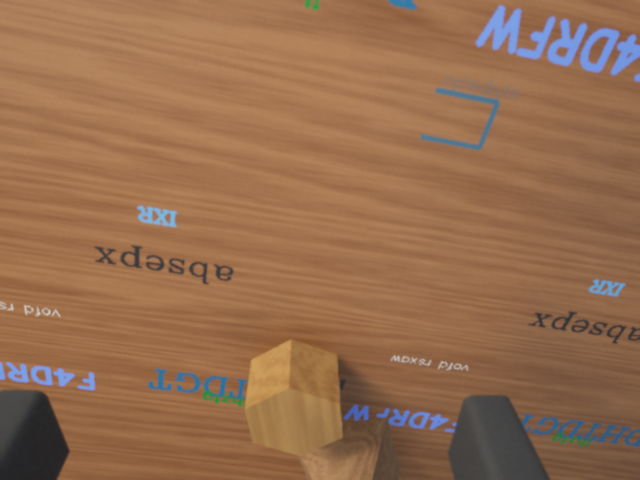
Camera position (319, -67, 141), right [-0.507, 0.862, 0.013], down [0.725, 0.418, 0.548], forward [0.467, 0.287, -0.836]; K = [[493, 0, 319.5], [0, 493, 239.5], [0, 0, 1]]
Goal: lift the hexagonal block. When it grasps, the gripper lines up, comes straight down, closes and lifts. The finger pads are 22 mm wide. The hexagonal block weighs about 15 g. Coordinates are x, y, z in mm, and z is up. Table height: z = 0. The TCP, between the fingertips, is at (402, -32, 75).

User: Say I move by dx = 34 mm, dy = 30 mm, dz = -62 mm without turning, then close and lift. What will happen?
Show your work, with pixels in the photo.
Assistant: Open fingertips: (191, 354) and (419, 357)
Their height above the table: 13 mm
Way in: clear.
The fingers overlap it by 11 mm from their tips.
They only catch its edge, so the first finger pushes it aside.
Answer: A finger catches its edge, and pushes it aside.

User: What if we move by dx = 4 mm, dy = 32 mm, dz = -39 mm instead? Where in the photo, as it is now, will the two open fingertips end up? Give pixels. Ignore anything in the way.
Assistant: (222, 352) and (499, 356)

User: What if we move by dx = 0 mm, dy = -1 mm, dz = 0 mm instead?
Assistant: (56, 423) and (452, 427)

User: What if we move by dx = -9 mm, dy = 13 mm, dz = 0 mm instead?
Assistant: (134, 419) and (530, 423)

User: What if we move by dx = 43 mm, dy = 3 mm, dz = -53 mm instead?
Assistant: (101, 362) and (345, 365)

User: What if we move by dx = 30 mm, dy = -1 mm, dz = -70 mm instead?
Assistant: (119, 301) and (353, 305)

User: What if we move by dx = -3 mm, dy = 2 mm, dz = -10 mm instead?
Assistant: (90, 379) and (458, 383)

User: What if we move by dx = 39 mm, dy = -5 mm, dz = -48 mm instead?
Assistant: (75, 357) and (332, 360)
